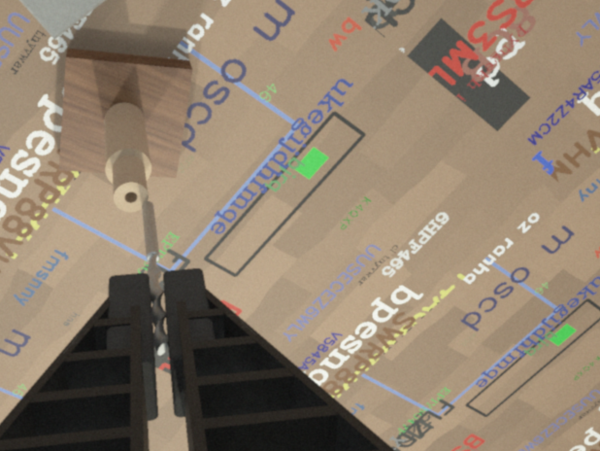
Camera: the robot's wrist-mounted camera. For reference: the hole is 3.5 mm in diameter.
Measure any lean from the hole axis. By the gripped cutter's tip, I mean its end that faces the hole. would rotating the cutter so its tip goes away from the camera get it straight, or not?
no
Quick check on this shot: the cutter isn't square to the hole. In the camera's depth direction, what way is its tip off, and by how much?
Away from the camera, 4°
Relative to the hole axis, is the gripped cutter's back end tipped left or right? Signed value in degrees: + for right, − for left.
-1
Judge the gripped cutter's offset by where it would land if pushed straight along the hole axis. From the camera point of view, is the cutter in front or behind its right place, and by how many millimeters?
Behind, 3.1 mm
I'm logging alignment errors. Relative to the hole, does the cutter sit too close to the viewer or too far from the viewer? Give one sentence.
It sits too far from the viewer.
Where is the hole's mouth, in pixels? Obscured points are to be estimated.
(131, 197)
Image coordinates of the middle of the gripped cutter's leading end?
(147, 205)
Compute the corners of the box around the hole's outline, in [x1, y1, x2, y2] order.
[124, 191, 137, 202]
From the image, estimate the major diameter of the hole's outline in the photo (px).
13 px
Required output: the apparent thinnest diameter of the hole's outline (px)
11 px
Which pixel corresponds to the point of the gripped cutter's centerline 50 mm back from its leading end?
(159, 317)
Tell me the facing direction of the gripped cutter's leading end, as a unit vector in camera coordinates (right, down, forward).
[-0.13, -0.40, 0.91]
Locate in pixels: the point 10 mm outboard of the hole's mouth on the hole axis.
(132, 217)
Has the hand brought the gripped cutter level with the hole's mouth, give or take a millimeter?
yes
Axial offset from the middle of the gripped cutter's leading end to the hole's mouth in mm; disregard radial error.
0.3 mm
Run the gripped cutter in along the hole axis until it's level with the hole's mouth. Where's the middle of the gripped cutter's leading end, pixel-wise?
(147, 205)
